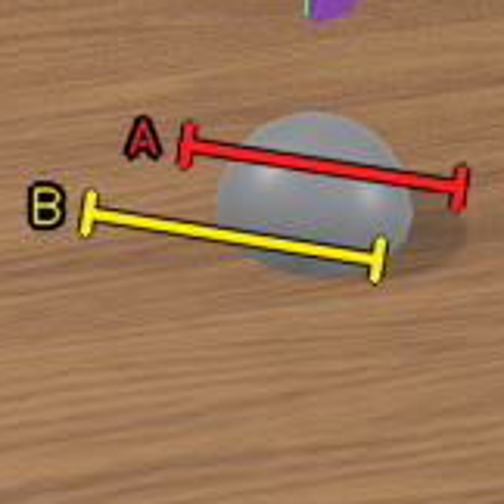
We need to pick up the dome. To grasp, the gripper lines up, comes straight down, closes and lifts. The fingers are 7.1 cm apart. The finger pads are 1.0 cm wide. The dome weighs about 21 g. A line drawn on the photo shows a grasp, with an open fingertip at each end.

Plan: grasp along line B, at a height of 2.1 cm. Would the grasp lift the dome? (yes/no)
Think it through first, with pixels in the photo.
Open fingertips: (88, 213) and (377, 260)
Way in: clear.
Between the pads: nothing. They close 1.9 cm to the side of it.
Answer: no
